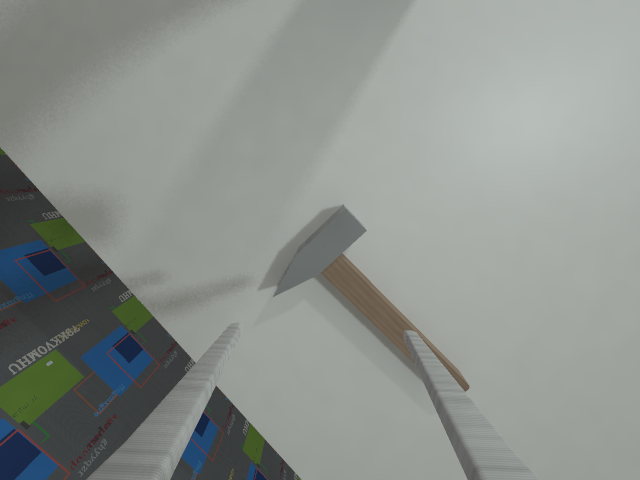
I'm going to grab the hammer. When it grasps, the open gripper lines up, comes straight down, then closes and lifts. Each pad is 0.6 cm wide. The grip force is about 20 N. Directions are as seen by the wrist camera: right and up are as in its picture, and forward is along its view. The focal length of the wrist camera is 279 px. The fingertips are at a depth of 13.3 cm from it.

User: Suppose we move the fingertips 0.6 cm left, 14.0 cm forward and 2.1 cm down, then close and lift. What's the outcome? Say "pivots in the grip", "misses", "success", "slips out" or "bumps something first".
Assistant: bumps something first
